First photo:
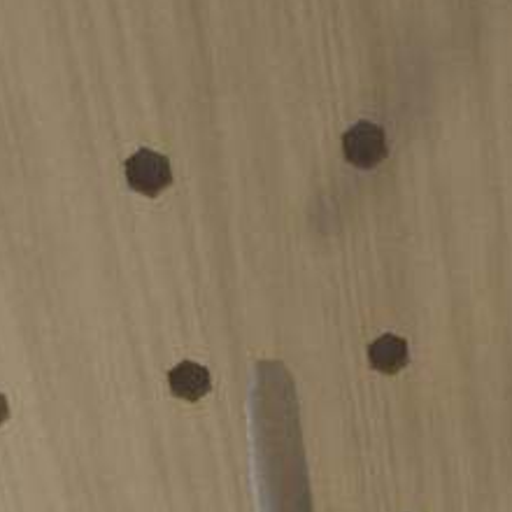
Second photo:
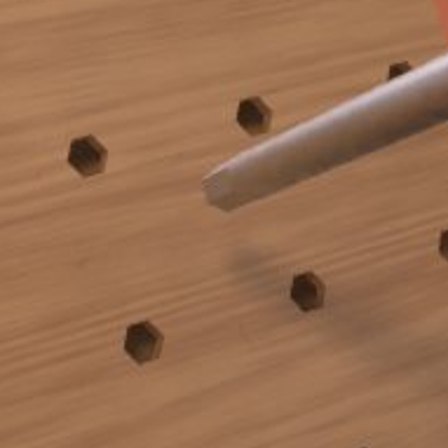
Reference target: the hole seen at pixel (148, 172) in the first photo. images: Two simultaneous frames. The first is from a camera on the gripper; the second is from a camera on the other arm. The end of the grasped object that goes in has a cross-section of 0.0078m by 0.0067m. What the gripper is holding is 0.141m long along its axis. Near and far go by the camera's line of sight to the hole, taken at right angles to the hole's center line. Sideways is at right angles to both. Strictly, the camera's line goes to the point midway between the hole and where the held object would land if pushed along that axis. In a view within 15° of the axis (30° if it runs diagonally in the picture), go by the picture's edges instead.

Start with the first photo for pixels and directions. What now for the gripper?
Turn the grasped object 23 degrees clockwise, as seen from its back end. Shift the grasped object 0.017 m left and 0.023 m closer to the camera. Then guide it straight in.
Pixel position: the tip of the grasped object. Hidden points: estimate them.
(268, 379)
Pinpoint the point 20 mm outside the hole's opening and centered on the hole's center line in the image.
(146, 215)
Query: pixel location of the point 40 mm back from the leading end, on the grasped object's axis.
(283, 502)
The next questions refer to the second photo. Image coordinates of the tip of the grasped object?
(221, 189)
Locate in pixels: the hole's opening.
(254, 116)
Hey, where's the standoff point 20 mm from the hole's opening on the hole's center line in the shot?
(308, 87)
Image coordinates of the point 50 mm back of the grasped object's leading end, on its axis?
(389, 113)
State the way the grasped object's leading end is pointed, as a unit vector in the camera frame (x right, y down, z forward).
[-0.42, 0.16, 0.90]
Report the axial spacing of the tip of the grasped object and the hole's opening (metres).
0.025 m
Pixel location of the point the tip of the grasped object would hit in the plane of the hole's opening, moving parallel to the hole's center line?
(157, 218)
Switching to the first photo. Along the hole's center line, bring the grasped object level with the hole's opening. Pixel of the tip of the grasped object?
(261, 316)
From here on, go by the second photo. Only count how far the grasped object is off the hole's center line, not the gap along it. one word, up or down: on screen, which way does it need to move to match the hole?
up
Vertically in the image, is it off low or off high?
Low
